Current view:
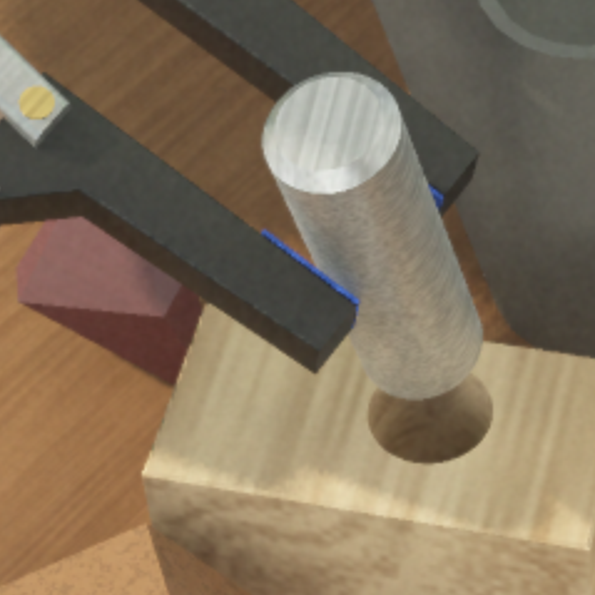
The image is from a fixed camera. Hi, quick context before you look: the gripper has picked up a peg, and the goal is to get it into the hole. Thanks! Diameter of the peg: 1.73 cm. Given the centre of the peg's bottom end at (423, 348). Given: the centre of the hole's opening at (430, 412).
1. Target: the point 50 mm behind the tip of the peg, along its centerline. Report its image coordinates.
(346, 166)
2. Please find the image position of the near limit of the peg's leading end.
(428, 391)
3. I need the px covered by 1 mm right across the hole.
7.2
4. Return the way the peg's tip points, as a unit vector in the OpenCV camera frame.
[0.17, 0.56, 0.81]
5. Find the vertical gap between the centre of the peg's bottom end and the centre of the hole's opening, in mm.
9.1 mm
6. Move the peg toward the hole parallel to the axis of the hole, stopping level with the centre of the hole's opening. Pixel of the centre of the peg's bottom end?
(427, 389)
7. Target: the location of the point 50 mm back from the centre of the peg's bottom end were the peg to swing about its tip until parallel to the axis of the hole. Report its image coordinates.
(403, 102)
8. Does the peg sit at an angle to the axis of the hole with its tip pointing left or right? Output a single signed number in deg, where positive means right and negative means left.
8.9
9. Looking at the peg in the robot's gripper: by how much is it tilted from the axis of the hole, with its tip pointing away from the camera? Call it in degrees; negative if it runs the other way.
10.2
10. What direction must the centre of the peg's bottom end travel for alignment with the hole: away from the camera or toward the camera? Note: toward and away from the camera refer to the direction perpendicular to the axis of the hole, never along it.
toward
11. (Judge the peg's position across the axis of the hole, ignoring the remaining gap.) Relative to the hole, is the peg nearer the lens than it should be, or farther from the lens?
Farther
